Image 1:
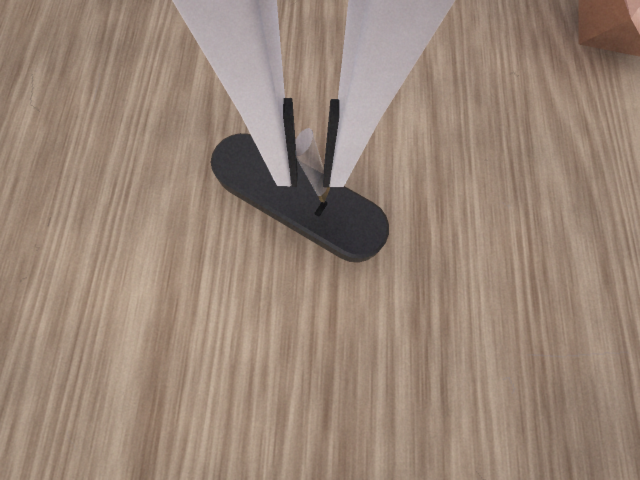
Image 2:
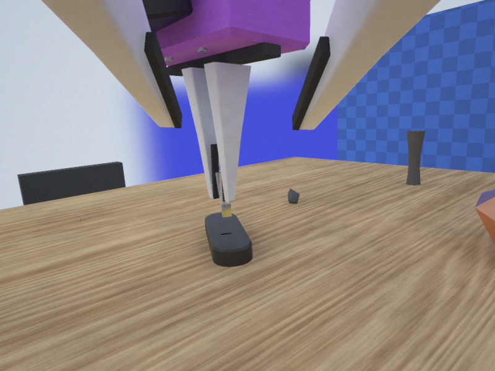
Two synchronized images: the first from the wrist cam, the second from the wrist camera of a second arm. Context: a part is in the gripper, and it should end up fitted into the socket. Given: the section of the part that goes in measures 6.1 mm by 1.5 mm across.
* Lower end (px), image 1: (325, 195)
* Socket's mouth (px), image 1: (321, 208)
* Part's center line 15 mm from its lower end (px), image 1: (315, 171)
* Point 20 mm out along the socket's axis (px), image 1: (322, 187)
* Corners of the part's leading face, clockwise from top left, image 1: (326, 187), (330, 188), (324, 202), (320, 202)
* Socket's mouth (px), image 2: (226, 233)
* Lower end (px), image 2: (227, 216)
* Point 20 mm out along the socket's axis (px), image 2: (224, 204)
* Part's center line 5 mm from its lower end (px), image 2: (226, 209)
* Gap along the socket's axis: 11.4 mm
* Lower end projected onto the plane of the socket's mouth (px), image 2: (228, 233)
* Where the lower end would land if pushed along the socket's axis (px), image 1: (324, 206)

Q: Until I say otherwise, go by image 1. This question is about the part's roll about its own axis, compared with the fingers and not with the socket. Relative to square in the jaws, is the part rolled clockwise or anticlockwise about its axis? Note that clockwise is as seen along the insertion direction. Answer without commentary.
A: Clockwise

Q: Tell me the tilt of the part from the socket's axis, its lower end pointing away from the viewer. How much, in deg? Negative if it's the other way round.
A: -7

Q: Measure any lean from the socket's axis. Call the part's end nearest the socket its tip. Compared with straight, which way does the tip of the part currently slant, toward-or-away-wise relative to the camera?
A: Toward the camera

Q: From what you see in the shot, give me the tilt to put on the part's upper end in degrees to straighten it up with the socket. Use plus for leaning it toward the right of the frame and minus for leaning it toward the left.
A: 15°

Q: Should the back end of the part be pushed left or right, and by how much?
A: Right, 15°

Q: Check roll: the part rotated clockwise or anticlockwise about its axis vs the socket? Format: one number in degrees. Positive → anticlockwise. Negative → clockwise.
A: 12

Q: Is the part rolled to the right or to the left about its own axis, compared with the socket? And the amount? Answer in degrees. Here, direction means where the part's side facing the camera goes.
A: 12° right

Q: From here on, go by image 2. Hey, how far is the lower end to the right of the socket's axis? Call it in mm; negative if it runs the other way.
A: 1.4

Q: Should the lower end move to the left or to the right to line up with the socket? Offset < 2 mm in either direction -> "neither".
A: neither

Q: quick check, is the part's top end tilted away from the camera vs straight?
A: yes

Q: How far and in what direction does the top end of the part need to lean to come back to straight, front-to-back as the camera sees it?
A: 16° toward the camera
